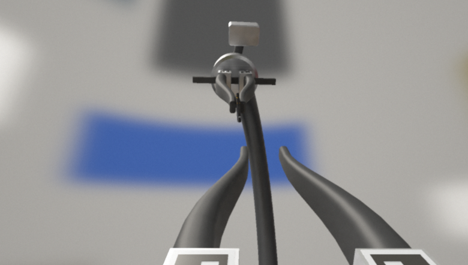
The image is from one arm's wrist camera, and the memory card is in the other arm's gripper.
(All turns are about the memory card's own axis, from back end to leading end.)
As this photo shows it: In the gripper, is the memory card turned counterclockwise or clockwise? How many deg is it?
5° counterclockwise
